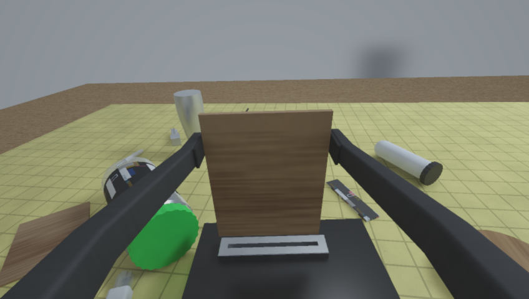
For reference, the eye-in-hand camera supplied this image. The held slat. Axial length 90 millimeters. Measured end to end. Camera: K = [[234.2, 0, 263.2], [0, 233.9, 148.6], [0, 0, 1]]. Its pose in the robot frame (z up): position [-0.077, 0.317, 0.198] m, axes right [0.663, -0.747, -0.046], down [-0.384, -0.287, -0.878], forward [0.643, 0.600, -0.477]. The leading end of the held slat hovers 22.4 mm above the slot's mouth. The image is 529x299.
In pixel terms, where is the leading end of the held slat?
[268, 233]
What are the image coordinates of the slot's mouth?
[272, 244]
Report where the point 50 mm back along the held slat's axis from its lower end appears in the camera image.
[267, 175]
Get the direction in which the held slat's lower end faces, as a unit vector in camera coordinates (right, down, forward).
[0.03, 0.88, 0.48]
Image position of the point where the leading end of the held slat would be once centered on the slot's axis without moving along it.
[271, 223]
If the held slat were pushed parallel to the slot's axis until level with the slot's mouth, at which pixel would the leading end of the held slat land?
[269, 254]
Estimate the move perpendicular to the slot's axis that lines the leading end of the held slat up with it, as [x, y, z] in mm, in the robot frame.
[8.4, 4.0, 0.0]
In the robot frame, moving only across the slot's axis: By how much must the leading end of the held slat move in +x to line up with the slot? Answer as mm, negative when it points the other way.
+8.4
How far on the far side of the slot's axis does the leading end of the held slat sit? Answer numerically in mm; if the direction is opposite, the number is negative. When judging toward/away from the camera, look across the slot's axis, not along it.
-8.9
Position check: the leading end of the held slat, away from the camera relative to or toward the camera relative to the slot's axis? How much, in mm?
toward, 8.9 mm
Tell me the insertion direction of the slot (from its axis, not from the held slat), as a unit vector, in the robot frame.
[0.00, 0.00, -1.00]
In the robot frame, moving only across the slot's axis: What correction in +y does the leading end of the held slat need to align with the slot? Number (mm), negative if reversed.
+4.0
